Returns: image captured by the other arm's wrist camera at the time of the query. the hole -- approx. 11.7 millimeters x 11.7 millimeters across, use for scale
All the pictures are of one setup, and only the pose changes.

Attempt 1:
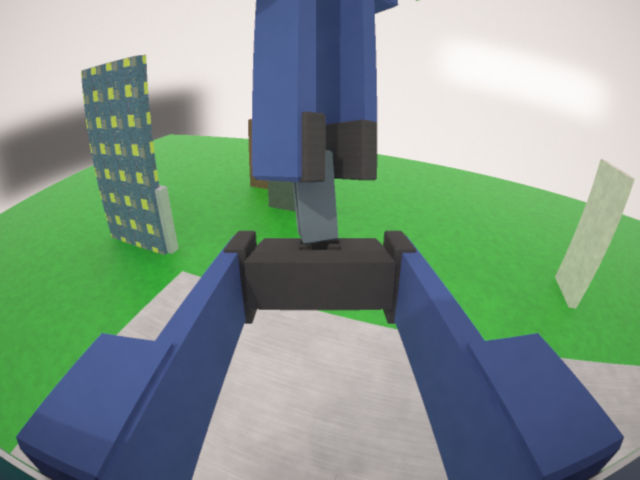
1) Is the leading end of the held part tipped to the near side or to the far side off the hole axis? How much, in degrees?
Far side, 5 deg
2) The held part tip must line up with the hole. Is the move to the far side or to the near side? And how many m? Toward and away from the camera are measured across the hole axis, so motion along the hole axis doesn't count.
Near side, 0.0017 m
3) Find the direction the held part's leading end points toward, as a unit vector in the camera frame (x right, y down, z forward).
[0.08, 0.94, 0.32]
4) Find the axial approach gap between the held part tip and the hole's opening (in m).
0.0020 m

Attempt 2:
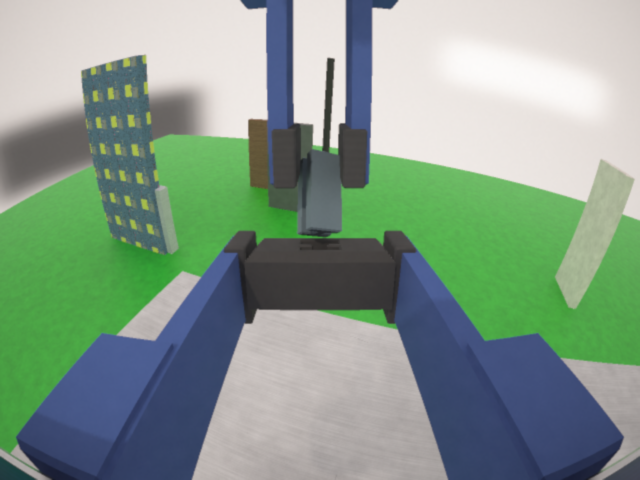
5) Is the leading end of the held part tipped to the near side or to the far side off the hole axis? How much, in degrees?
Near side, 24 deg
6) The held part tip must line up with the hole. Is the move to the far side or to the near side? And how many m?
Near side, 0.0029 m
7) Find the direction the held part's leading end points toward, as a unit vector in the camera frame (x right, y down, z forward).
[0.00, 0.98, -0.18]
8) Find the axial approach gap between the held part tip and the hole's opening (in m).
0.0028 m

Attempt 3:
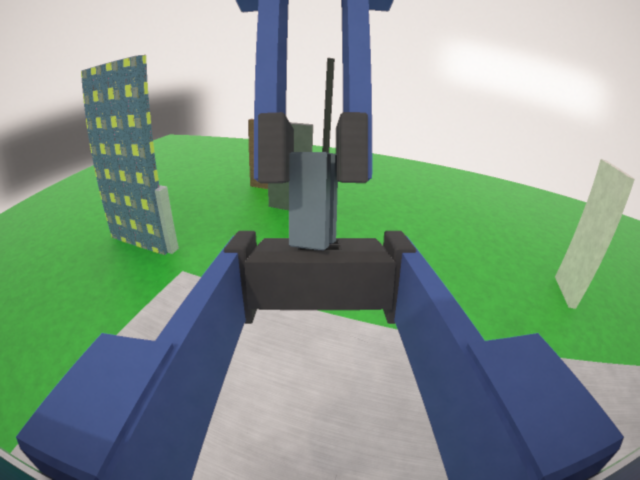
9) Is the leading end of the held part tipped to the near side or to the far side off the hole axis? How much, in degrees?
0 deg
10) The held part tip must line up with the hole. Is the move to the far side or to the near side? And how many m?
Far side, 0.0051 m
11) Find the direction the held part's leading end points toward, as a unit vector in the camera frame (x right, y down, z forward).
[-0.02, 0.97, 0.24]
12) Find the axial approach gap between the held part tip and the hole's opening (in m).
0.0013 m

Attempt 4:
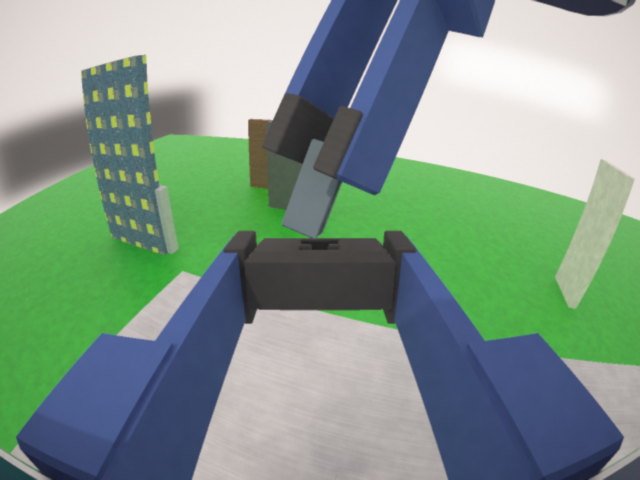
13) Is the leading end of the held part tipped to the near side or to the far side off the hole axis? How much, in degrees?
Far side, 2 deg
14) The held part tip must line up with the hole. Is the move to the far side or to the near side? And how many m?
Far side, 0.0016 m
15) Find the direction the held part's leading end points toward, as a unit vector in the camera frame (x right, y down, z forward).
[-0.35, 0.91, 0.24]
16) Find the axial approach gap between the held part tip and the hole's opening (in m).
0.0048 m

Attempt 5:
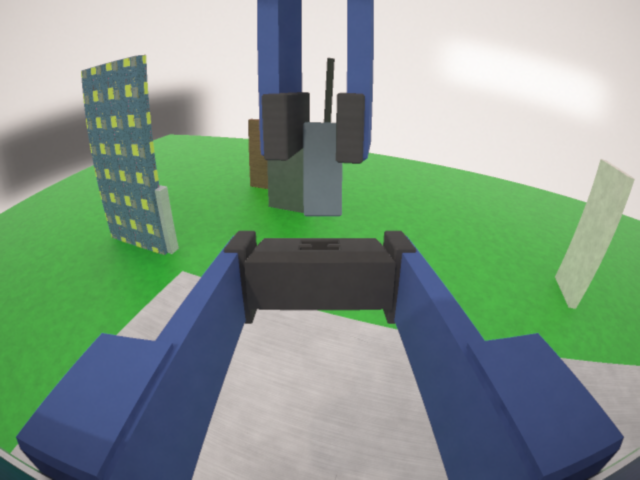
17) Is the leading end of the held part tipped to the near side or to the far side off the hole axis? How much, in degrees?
0 deg
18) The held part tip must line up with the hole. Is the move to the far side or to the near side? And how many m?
Far side, 0.0017 m
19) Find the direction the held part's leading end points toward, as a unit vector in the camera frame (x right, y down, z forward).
[0.00, 0.97, 0.23]
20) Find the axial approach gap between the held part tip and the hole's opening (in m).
0.0097 m

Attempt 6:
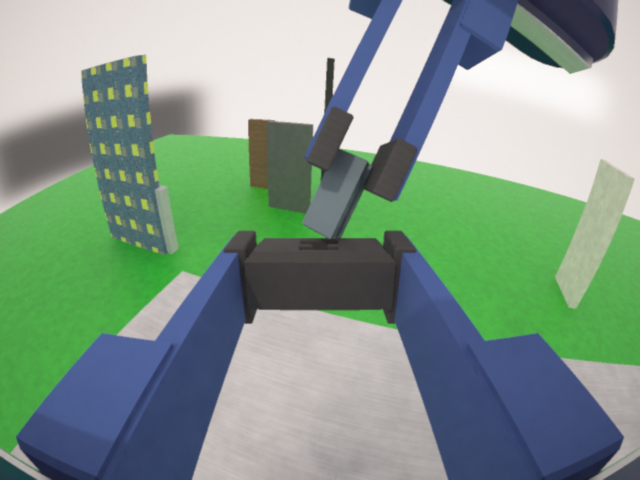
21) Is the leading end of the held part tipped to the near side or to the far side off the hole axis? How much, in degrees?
Near side, 1 deg
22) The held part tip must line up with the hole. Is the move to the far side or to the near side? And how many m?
Near side, 0.0052 m
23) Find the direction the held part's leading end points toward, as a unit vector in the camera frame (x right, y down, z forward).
[-0.42, 0.89, 0.20]
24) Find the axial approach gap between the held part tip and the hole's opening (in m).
0.0028 m

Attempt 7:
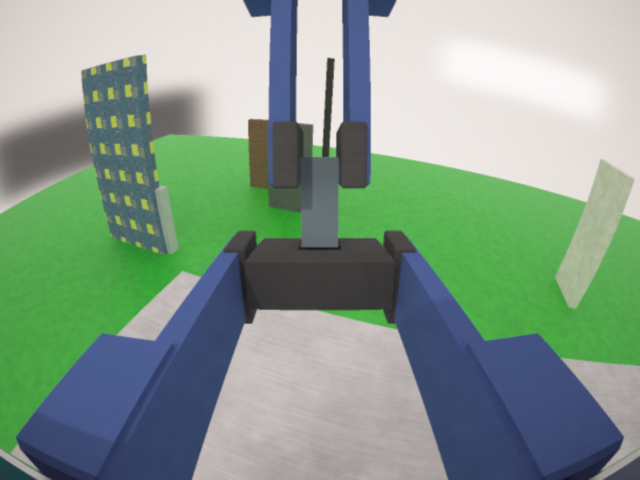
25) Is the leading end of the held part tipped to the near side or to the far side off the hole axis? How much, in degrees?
0 deg
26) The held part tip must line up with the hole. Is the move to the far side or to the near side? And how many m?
0.0000 m
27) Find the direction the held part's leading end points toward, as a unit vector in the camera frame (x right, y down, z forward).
[0.00, 0.97, 0.24]
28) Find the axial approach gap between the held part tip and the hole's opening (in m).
0.0001 m

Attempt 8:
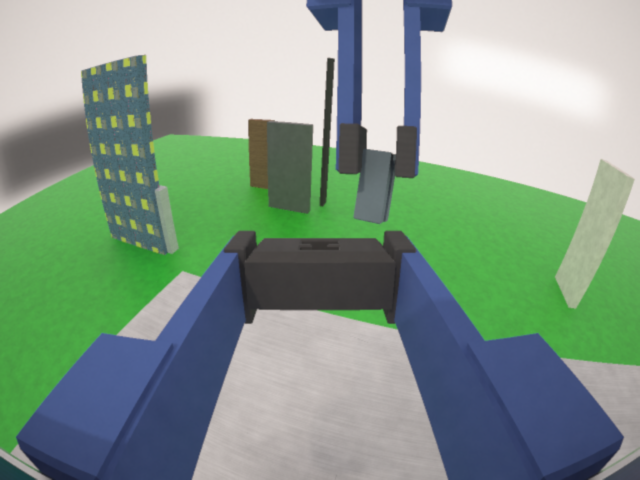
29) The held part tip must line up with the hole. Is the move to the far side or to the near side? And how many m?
Near side, 0.0245 m
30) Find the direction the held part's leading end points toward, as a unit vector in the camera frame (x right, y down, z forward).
[-0.13, 0.96, 0.24]
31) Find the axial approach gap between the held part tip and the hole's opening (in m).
0.0035 m
